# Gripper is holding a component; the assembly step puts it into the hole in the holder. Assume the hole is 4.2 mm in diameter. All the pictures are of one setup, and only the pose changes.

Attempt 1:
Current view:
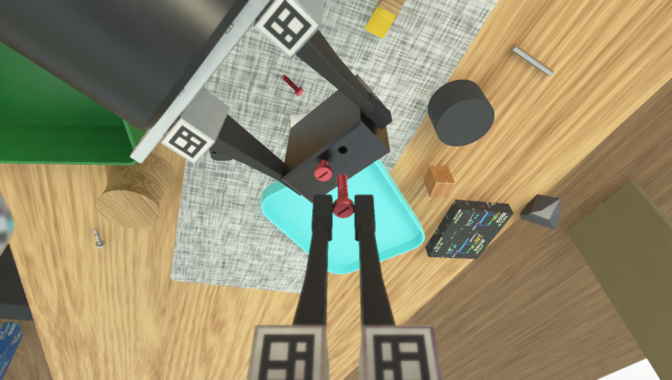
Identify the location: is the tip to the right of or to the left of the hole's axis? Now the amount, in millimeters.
0 mm
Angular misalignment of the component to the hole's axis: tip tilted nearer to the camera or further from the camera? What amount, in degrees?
5° further
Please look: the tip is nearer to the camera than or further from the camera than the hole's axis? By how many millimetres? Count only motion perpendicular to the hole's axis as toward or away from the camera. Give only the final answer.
2 mm nearer
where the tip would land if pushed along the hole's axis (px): [342, 146]

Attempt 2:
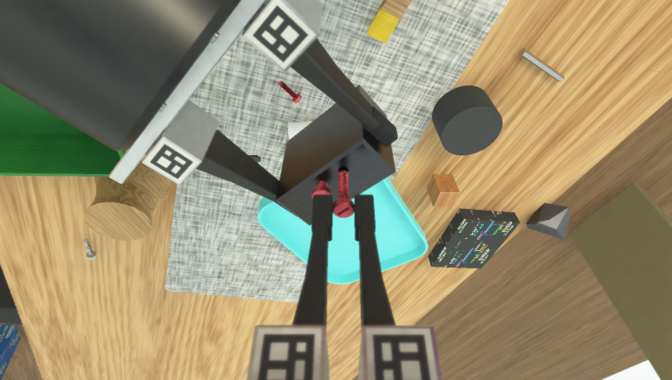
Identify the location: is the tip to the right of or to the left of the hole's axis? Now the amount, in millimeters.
0 mm
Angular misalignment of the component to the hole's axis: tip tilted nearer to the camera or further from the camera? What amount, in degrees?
0°
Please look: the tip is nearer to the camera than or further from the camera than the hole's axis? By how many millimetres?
0 mm
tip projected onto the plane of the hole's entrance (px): [343, 170]

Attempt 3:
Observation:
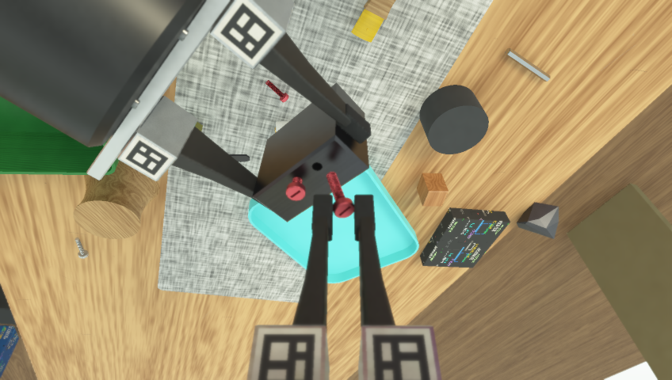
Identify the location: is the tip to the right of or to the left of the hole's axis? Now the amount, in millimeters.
6 mm right
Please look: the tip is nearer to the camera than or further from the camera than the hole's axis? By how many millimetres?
1 mm nearer
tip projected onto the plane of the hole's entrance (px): [331, 166]

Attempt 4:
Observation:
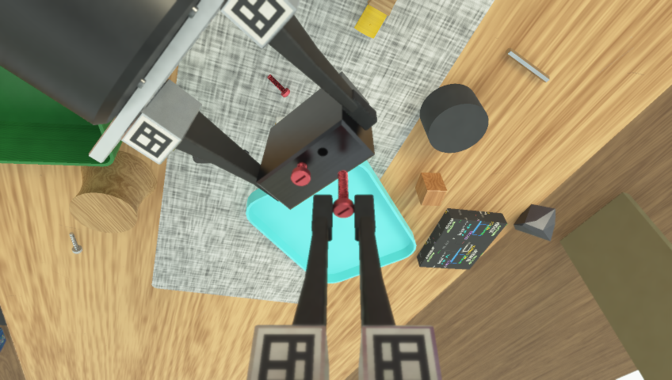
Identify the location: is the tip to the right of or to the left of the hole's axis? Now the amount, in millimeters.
8 mm right
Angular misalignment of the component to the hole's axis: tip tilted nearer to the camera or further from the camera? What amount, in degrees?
2° nearer
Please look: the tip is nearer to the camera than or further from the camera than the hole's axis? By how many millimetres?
4 mm further
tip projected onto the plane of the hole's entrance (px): [342, 161]

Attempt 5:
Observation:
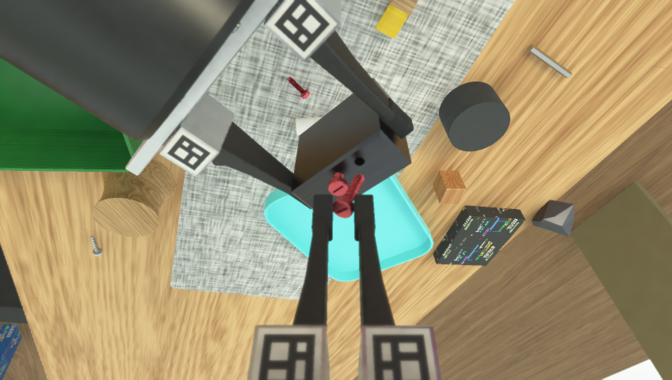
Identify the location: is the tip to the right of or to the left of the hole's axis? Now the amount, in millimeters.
0 mm
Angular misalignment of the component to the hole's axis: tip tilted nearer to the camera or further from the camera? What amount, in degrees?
4° further
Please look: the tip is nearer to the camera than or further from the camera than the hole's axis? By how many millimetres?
3 mm further
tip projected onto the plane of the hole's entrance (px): [359, 167]
